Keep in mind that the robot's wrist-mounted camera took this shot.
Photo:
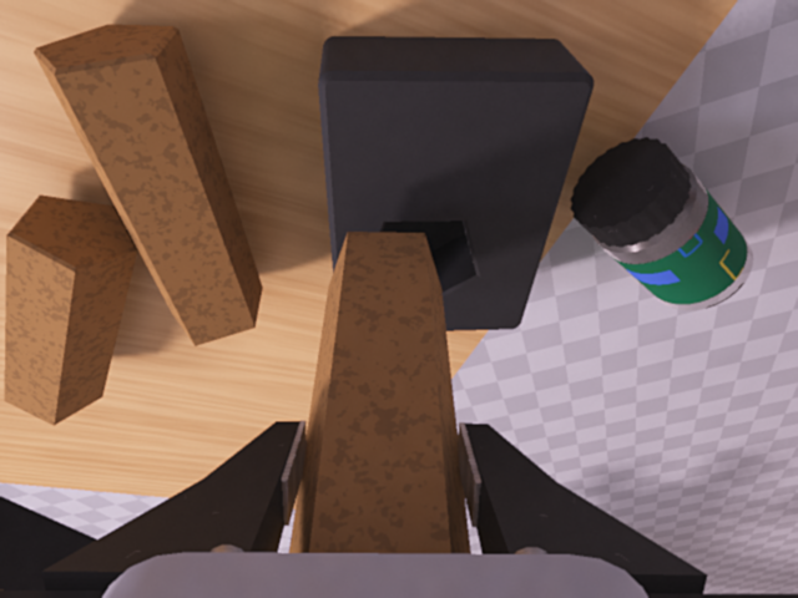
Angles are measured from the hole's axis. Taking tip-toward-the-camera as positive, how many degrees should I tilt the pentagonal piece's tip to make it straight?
3 degrees
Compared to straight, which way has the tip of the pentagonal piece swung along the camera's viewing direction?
Away from the camera
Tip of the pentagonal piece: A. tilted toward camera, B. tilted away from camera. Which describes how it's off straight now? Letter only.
B
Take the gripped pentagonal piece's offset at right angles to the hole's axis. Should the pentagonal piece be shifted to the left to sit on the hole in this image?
No
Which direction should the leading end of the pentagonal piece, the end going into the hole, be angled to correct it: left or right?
left
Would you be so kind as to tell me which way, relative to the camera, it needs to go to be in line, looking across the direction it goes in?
Away from the camera
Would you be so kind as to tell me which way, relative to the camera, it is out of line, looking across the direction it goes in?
Toward the camera
